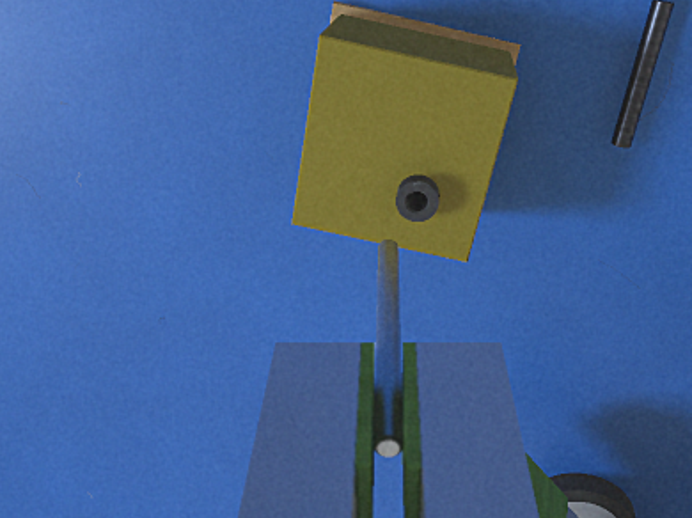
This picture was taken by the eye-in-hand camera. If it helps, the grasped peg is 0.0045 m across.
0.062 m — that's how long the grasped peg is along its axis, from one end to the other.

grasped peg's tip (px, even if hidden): [388, 246]
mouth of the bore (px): [417, 202]
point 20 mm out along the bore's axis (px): [412, 234]
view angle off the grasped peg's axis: 29°
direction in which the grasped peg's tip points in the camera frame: [0.00, -0.52, 0.85]
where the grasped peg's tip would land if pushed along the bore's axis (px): [397, 206]

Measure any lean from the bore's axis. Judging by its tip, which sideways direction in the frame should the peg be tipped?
Right

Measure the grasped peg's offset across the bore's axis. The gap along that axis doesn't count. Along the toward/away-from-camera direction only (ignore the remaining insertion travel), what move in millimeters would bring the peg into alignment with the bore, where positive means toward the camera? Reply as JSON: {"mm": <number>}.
{"mm": 2}

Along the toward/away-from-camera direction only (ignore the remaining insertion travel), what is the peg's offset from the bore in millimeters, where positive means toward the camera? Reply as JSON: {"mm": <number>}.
{"mm": -2}

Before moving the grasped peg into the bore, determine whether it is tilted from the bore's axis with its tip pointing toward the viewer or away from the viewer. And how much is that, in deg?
4° toward

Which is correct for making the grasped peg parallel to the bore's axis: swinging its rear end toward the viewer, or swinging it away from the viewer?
toward
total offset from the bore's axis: 5 mm
